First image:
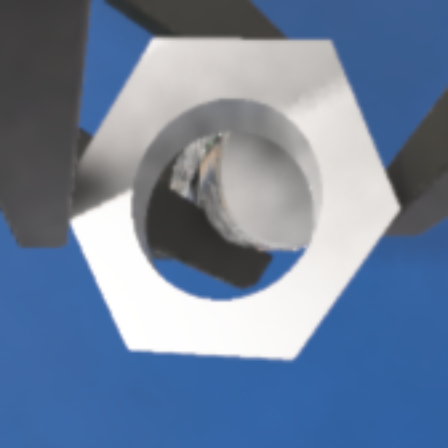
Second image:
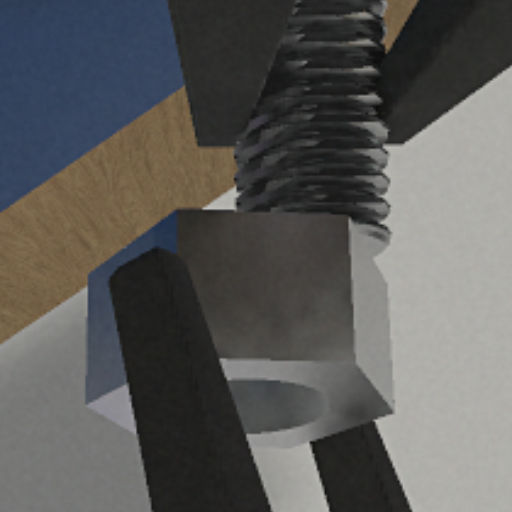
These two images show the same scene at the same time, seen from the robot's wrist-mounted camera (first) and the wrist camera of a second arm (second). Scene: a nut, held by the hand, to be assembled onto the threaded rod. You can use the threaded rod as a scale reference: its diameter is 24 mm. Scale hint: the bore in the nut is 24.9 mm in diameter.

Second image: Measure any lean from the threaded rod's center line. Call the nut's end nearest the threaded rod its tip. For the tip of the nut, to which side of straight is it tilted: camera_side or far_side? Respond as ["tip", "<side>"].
["tip", "far_side"]
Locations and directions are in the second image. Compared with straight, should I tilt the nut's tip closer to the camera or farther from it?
Closer to the camera.
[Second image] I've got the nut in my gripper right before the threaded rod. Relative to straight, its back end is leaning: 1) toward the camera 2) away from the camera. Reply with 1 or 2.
1
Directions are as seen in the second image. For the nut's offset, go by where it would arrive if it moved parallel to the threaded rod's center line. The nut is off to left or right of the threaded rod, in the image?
Left
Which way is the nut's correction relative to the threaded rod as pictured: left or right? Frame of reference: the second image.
Right
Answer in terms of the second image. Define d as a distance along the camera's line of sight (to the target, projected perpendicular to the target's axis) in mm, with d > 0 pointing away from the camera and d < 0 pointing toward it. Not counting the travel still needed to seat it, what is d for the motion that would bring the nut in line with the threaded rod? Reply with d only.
6.6
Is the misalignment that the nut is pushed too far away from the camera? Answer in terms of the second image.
No
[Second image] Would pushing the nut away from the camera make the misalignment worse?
No
